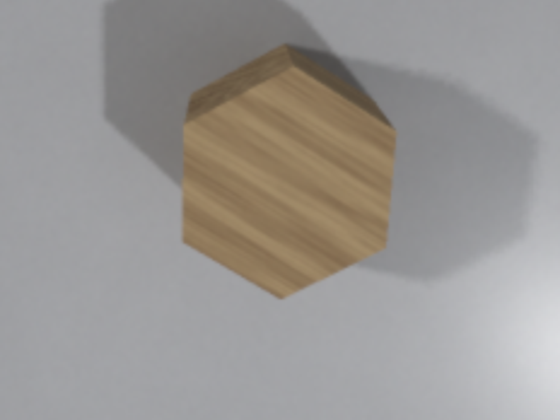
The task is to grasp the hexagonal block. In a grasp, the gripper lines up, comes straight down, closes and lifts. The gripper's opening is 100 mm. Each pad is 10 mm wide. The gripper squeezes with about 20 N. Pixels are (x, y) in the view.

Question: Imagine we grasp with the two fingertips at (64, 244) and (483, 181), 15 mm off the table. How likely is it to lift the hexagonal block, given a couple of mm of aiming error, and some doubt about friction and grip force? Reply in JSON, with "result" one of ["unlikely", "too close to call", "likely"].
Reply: {"result": "too close to call"}
